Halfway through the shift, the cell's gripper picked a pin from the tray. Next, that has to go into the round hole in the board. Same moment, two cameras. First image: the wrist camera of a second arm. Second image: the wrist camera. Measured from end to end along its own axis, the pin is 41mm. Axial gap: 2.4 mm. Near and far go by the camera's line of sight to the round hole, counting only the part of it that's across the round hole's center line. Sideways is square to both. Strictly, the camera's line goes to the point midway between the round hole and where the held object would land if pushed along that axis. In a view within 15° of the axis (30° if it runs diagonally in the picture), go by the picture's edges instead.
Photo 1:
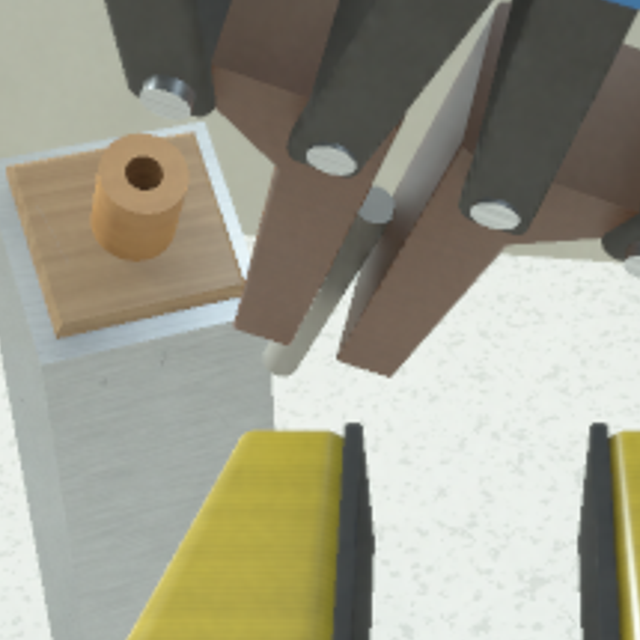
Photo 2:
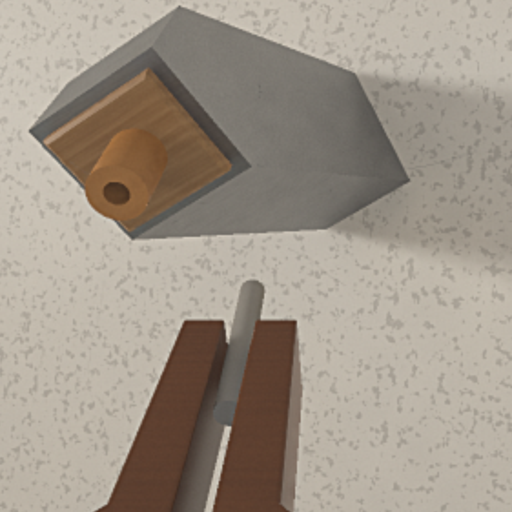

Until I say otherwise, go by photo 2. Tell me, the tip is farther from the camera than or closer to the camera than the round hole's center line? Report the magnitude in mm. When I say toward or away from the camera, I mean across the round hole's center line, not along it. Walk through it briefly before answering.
Photo 2: tip at [252, 290], round hole at [116, 193]
Photo 1: tip at [280, 360], round hole at [144, 173]
Let g be the gap along the axis, d the offset away from photo 2's camera, and s the offset to the right in photo 2
s ≈ 31.2 mm
In photo 2 it looks 5.1 mm out along the axis: 0.56 g + 0.82 d - 0.12 s = 5.1
In photo 1 it looks -20.0 mm out along the axis: 0.46 g - 0.77 d - 0.45 s = -20.0
Solving: g = 2.4 mm, d = 9.2 mm
Answer: Farther, 9.2 mm
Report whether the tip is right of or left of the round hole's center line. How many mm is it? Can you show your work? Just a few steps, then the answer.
Tip at [252, 290], round hole at [116, 193]
Gap along the axis ≈ 2.4 mm
Pushed straight in, it lands at [254, 283]
Its miss has a component of 160.7 px right
Scale that way ≈ 5.15 px/mm
Offset = 160.7 / 5.15 = 31.2 mm
Answer: Right, 31.2 mm
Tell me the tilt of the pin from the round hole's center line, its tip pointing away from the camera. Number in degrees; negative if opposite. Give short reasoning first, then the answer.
If it were straight, the pin would be seen about 37° from end-on
It's seen about 29° from end-on
Its back end leans 37 - 29 = 8° closer to the camera, so its tip points farther from the camera
Answer: 8
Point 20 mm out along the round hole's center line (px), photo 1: [159, 101]
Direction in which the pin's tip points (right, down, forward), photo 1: [-0.36, 0.40, 0.84]
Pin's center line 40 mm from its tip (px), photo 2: [229, 410]
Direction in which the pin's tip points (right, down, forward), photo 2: [-0.06, -0.39, 0.92]
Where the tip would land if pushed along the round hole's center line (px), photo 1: [277, 366]
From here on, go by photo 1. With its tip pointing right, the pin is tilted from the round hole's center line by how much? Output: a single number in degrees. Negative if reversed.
-3
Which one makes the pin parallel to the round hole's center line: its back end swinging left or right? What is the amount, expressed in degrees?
Left, 3°
